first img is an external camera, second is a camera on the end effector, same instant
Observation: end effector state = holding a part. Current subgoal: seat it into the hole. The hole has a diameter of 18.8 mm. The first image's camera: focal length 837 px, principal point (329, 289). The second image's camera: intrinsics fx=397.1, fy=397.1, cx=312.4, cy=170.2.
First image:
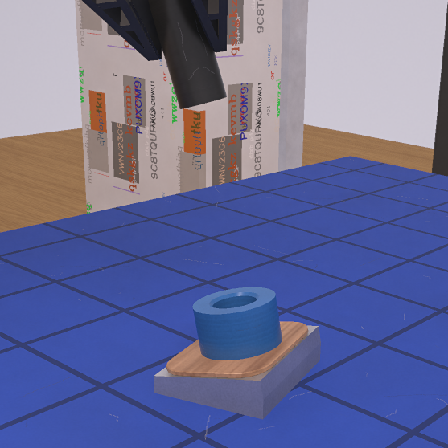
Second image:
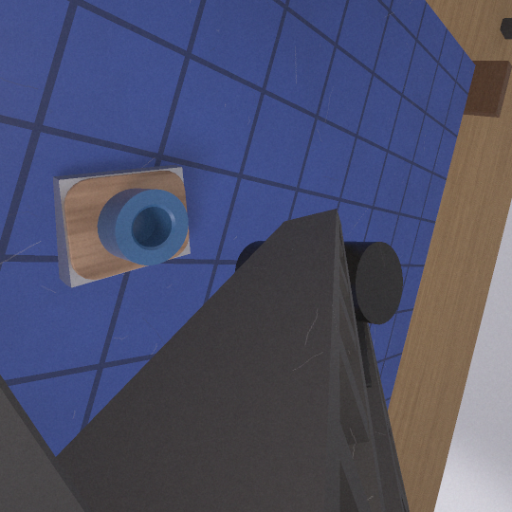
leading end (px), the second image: (260, 270)
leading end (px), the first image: (203, 102)
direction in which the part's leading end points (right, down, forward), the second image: [-0.71, 0.12, 0.70]
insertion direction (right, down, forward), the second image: [-0.74, 0.01, 0.67]
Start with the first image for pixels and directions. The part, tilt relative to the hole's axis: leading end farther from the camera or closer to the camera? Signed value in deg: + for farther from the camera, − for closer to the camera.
-2
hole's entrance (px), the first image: (234, 300)
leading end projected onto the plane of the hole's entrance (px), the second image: (140, 241)
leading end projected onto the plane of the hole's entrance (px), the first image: (236, 305)
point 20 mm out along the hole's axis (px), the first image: (226, 254)
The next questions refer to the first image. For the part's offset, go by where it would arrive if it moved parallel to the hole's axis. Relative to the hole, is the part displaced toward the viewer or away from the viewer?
Toward the viewer
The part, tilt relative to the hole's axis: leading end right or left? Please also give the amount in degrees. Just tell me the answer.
right, 7 degrees
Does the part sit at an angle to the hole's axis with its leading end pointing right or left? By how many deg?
right, 7 degrees
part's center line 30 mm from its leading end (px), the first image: (180, 23)
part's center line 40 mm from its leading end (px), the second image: (361, 280)
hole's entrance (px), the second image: (154, 227)
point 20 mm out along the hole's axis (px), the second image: (176, 231)
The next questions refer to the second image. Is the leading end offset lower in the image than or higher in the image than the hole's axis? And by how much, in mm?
lower, 7 mm
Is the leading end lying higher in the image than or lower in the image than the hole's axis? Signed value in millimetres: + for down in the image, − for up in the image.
7
